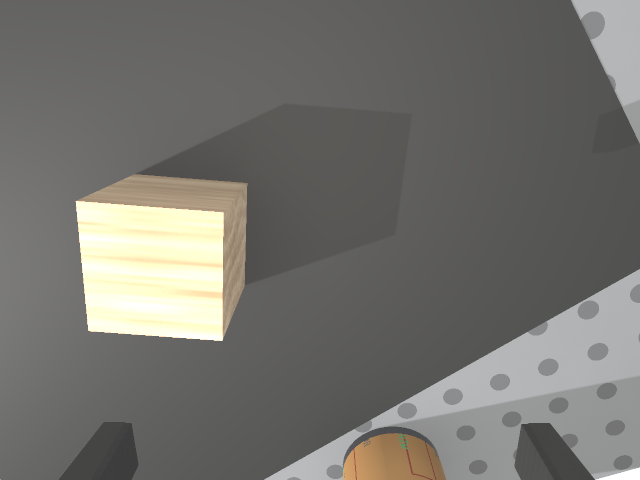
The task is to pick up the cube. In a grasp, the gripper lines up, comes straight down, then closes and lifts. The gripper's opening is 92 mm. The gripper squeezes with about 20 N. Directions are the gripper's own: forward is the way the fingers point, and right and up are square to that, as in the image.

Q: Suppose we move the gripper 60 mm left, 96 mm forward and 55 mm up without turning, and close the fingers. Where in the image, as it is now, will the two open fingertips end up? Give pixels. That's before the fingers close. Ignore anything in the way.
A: (62, 157) and (289, 156)

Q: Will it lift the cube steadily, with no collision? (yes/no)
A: no

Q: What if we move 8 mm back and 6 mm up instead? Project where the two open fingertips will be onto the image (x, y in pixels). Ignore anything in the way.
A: (118, 449) and (535, 450)

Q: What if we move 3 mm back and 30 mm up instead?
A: (111, 343) and (541, 343)

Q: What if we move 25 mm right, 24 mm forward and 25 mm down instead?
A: (258, 448) and (556, 449)

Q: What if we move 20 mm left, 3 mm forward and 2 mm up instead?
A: (56, 428) and (430, 429)
